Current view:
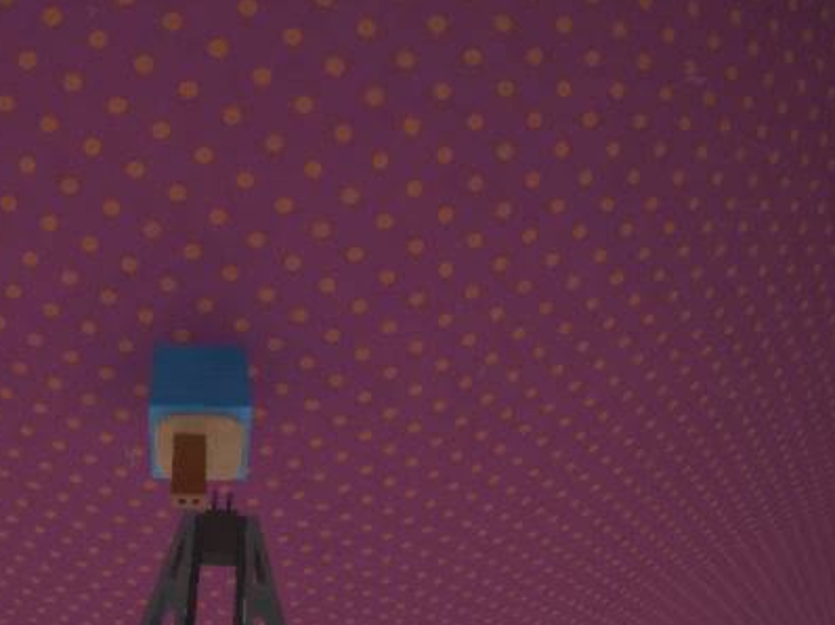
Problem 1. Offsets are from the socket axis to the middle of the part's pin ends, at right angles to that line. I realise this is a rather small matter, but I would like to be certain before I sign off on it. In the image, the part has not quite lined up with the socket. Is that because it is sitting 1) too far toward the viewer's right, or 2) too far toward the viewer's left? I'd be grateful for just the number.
1
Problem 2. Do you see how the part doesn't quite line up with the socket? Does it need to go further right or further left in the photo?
It needs to go further left.
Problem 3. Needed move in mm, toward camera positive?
-3.8 mm
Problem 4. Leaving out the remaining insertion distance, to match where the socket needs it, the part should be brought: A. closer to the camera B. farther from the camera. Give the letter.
B
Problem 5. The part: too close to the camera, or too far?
Too close
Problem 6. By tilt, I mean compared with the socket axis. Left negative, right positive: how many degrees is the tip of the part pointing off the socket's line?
4°
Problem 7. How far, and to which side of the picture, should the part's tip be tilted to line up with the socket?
4° to the left
